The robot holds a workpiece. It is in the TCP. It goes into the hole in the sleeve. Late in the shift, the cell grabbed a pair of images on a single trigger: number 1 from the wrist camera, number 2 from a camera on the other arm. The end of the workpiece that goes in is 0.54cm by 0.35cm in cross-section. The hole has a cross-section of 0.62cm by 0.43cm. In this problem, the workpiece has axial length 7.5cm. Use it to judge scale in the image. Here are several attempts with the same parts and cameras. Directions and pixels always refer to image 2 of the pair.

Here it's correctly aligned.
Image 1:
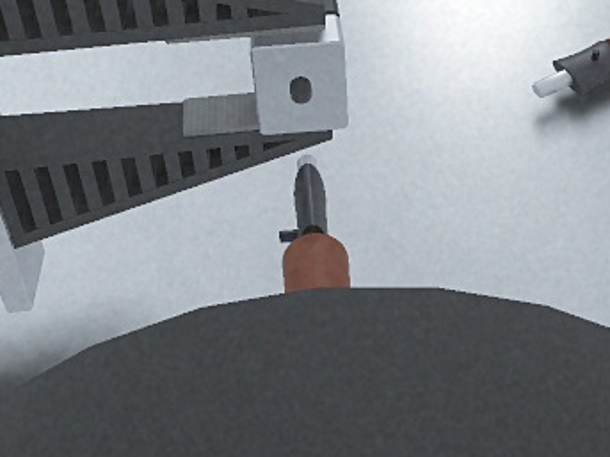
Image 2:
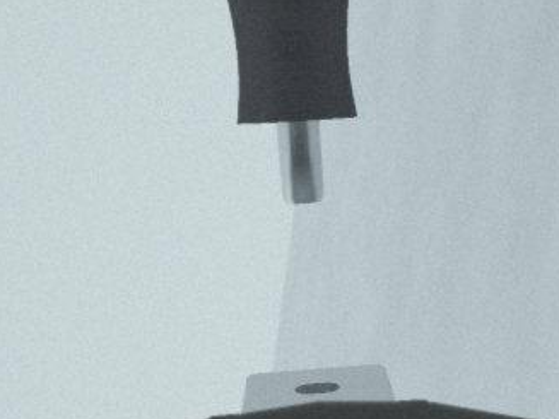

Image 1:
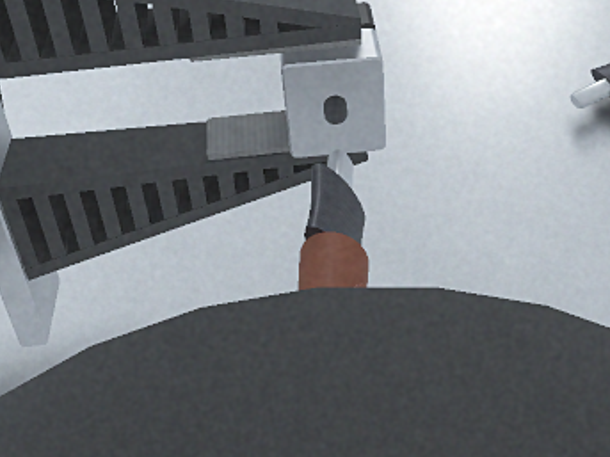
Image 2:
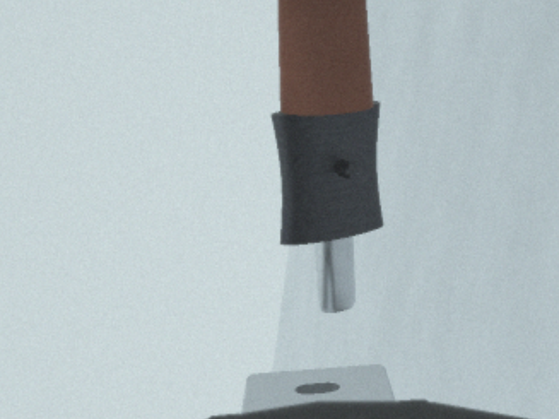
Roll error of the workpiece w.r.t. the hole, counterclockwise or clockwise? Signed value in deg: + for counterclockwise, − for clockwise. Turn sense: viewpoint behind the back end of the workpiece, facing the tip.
28

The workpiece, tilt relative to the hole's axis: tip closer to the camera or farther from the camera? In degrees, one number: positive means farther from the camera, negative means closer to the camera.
7

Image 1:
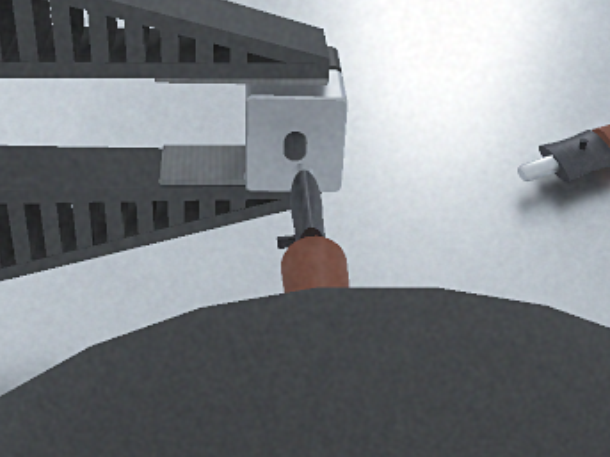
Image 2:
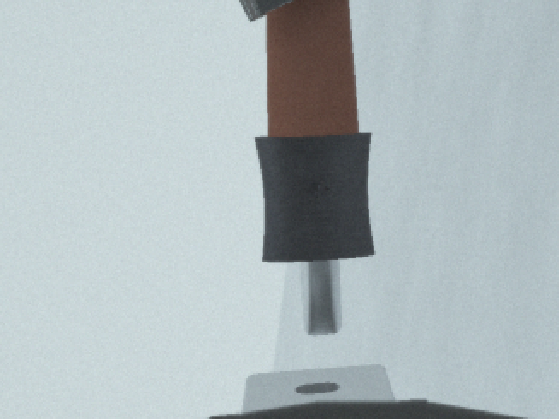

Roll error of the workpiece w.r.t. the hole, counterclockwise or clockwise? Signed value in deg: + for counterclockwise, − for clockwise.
7

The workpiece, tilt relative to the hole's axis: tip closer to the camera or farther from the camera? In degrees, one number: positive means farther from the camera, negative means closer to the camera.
-1
